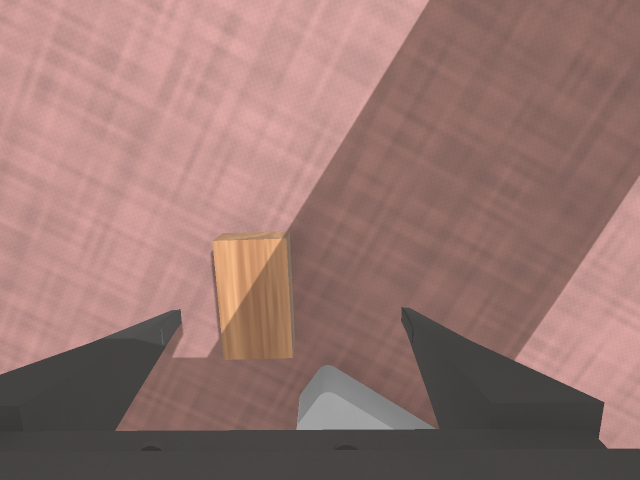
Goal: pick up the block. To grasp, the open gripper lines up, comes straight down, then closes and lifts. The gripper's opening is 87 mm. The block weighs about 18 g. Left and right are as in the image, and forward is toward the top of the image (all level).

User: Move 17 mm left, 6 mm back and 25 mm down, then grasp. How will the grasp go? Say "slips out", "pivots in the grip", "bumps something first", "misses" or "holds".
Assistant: holds

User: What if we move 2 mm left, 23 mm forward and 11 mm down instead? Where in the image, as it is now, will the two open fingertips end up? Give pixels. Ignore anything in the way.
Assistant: (180, 253) and (392, 251)

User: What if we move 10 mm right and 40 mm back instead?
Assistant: (212, 404) and (421, 403)

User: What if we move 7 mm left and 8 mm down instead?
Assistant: (171, 308) and (380, 306)

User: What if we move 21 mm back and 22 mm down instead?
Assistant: (201, 340) and (390, 338)
